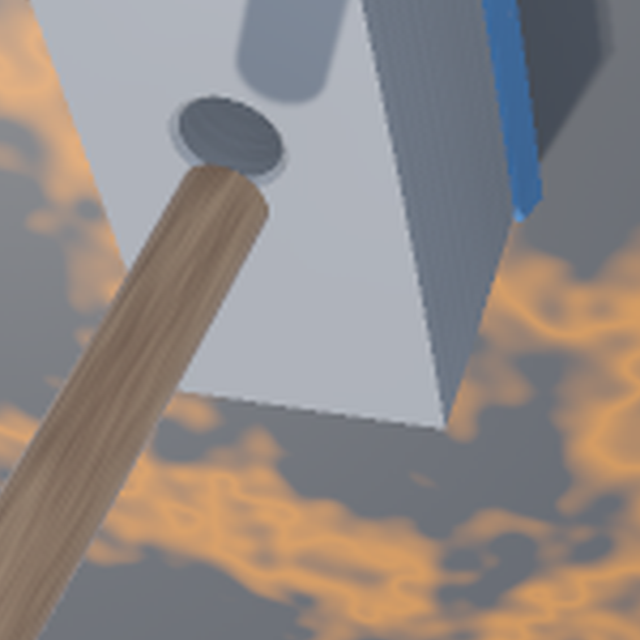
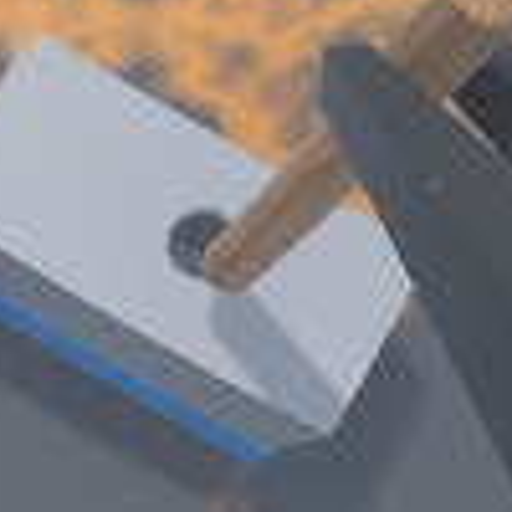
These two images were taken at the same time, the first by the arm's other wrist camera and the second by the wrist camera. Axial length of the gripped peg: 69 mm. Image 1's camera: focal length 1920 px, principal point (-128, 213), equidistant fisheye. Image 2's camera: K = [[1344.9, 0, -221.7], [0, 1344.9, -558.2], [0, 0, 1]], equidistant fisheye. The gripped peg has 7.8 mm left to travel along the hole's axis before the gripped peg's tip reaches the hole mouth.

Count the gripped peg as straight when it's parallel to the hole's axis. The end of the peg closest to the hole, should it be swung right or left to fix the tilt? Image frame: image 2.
It should be swung right.
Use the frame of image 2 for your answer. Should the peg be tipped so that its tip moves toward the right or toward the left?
Its tip should move toward the right.
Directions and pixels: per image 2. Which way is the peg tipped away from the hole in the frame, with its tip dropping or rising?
dropping
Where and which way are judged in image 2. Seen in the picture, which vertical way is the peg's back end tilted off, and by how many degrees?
Up, 4.9°
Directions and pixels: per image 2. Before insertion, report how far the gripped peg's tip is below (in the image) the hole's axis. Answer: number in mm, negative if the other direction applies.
4.4
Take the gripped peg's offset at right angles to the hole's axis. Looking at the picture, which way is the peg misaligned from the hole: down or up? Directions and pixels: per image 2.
Down
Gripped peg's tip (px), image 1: (227, 193)
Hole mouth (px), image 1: (228, 143)
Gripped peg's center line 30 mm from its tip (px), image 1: (35, 535)
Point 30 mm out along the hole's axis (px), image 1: (79, 459)
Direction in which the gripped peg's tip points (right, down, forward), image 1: [0.49, -0.72, 0.49]
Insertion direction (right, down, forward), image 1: [0.43, -0.71, 0.55]
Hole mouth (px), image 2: (205, 244)
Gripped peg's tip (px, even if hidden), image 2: (228, 266)
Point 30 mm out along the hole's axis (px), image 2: (279, 182)
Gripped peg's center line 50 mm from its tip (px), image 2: (399, 92)
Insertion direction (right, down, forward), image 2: [0.04, 0.71, 0.70]
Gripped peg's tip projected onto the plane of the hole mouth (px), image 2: (211, 278)
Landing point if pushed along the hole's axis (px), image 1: (261, 118)
